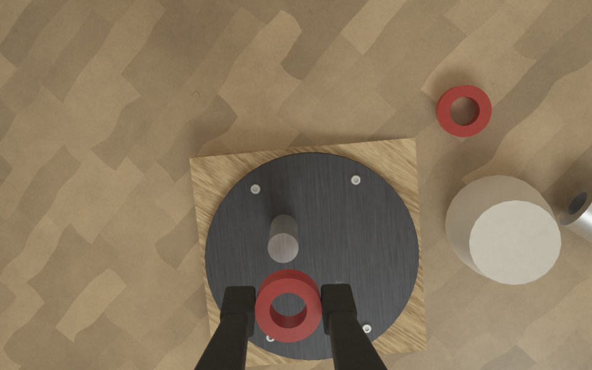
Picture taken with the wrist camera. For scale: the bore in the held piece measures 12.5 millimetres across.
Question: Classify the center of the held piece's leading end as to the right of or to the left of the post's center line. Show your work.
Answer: Leading end at x=288, y=299, post at x=283, y=248
Gap along the axis ≈ 22.7 mm
Pushed straight on, it lands at x=288, y=278
Its miss has a component of 6.1 px to the right
Scale that way ≈ 2.53 px/mm
Offset = 6.1 / 2.53 = 2.4 mm
Answer: Right

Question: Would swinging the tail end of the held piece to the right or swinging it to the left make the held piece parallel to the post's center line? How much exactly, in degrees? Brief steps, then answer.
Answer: Leading end at x=288, y=299
10 mm back along its center line: x=288, y=310
If it were straight, that would be at x=288, y=310
The difference has a component of 0.4 px to the left
At about 3.0 px/mm, that's 0.4 / 3.0 = 0.1 mm
Its tail end leans asin(0.1 / 10) = 1° that way, so its leading end points to the right
Answer: 1° right

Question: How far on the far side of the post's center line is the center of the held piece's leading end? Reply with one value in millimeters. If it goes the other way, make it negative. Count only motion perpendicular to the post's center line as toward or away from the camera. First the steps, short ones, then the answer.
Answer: Leading end at x=288, y=299, post at x=283, y=248
Gap along the axis ≈ 22.7 mm
Pushed straight on, it lands at x=288, y=278
Its miss has a component of 30.1 px further from the camera
Scale that way ≈ 2.45 px/mm
Offset = 30.1 / 2.45 = 12.3 mm
Answer: +12.3

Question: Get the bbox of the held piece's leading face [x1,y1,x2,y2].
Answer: [257, 268, 320, 329]

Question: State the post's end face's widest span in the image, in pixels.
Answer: 31

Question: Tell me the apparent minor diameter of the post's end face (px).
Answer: 30

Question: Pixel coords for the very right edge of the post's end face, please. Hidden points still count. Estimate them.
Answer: x=298, y=248

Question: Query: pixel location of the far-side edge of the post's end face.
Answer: x=282, y=262

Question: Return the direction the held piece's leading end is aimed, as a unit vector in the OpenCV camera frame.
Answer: [0.00, -0.15, 0.99]

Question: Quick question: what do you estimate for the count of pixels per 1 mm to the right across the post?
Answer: 2.5
